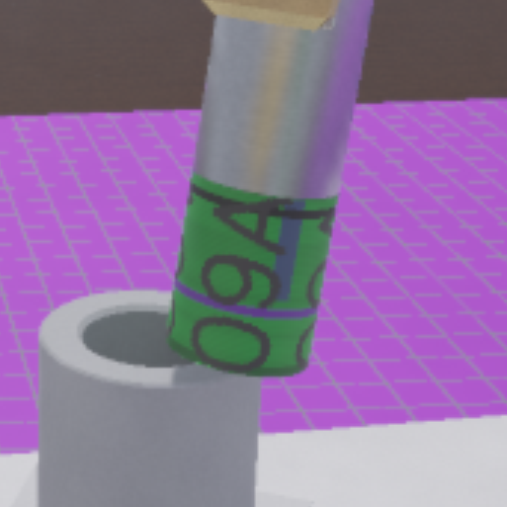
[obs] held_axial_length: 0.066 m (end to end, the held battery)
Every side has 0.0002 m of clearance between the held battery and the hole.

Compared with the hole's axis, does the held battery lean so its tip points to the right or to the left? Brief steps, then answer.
Tip at x=235, y=352
30 mm back along its center line: x=273, y=128
If it were straight, that would be at x=247, y=132
The difference has a component of 27.3 px to the right
At about 8.26 px/mm, that's 27.3 / 8.26 = 3.3 mm
Its top leans asin(3.3 / 30) = 6° that way, so its tip points to the left
Answer: left
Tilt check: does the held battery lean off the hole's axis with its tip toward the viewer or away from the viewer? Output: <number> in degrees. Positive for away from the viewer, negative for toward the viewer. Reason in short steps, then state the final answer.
If it were straight, the held battery would be seen about 64° from end-on
It's seen about 72° from end-on
Its top leans 72 - 64 = 8° away from the viewer, so its tip points toward the viewer
Answer: -8
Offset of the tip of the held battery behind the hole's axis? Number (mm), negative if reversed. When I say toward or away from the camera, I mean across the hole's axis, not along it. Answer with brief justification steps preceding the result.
Tip at x=235, y=352, hole at x=150, y=334
Gap along the axis ≈ 3.4 mm
Pushed straight in, it lands at x=234, y=376
Its miss has a component of 36.0 px toward the viewer
Scale that way ≈ 3.28 px/mm
Offset = 36.0 / 3.28 = 11.0 mm
Answer: -11.0
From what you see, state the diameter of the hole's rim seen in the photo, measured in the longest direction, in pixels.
137 px
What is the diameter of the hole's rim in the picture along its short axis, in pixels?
58 px
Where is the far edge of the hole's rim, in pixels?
x=152, y=306
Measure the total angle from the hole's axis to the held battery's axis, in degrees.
9°
